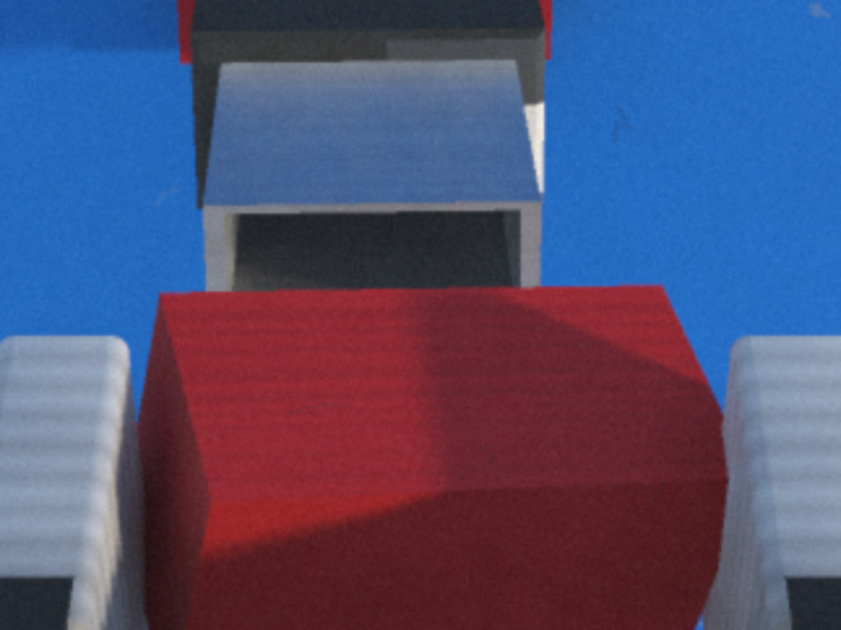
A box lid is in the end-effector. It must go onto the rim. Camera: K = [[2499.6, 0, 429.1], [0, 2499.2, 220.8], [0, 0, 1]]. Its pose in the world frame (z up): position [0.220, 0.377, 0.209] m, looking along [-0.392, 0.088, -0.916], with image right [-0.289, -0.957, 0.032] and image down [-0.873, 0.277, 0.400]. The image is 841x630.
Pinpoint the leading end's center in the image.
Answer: (390, 392)
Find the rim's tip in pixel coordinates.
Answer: (373, 272)
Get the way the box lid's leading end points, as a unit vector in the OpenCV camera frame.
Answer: [-0.24, -0.64, 0.73]
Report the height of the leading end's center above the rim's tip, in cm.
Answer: 2.50
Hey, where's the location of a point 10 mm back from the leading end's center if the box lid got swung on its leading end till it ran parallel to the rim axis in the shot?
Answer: (393, 492)
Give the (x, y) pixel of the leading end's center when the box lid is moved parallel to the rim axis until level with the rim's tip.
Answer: (382, 198)
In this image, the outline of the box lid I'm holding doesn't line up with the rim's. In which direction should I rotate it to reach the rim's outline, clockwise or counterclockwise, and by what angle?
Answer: Counterclockwise, 9°.
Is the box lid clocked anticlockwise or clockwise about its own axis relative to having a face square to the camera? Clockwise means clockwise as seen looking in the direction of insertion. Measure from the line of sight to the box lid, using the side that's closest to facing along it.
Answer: Clockwise
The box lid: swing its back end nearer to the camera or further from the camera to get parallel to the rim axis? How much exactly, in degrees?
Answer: 18 degrees nearer
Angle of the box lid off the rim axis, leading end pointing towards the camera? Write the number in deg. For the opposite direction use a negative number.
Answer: 18
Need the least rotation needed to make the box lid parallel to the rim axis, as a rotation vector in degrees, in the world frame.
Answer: [-7, 20, 0]
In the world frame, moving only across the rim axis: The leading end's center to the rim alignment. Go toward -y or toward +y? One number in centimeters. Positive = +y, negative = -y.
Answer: 0.20
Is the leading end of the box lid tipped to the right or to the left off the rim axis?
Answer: Left
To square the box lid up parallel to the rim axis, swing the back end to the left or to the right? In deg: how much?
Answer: 12 degrees left
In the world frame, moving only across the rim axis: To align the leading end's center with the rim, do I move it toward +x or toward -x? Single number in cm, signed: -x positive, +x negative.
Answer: 0.44
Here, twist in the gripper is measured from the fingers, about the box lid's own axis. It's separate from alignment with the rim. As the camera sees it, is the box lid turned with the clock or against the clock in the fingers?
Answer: with
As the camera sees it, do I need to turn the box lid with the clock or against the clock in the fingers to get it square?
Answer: against
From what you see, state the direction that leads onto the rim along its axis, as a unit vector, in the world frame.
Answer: [0.00, 0.00, -1.00]
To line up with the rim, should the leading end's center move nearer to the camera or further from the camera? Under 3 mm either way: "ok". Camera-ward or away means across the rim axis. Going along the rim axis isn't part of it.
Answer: Further
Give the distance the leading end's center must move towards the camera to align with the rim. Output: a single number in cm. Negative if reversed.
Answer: -0.48
